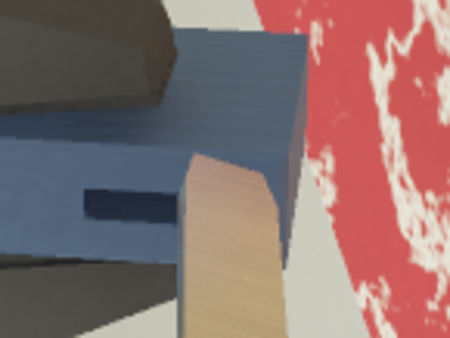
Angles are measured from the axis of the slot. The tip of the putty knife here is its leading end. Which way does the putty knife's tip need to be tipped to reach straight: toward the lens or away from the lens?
Toward the lens, by 2°.
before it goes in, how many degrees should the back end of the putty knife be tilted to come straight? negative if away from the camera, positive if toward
-2°
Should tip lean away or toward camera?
toward
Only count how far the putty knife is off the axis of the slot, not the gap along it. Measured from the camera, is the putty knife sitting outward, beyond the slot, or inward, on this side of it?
Inward
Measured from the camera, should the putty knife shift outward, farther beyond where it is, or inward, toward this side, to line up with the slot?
Outward
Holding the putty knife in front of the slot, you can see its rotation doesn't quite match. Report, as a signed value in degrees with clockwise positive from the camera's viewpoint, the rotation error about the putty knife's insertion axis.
+19 degrees
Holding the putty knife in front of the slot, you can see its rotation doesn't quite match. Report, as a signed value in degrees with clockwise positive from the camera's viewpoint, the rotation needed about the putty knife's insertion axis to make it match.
-19 degrees
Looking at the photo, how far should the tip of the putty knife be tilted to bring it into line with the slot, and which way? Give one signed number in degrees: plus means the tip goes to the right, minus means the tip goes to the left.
7°
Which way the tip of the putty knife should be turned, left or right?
It should be turned to the right.
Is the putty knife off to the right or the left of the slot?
It's off to the right.
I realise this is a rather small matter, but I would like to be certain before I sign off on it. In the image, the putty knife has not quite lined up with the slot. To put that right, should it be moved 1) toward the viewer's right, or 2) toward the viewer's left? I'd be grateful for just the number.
2
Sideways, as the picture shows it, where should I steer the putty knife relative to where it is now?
Further left
